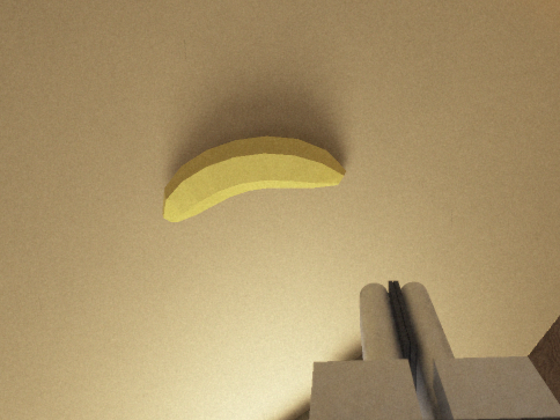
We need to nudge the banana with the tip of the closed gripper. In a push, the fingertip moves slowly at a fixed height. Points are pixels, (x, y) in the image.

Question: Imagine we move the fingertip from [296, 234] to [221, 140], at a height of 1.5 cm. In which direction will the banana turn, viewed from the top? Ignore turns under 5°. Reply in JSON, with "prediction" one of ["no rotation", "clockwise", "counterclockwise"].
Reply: {"prediction": "counterclockwise"}
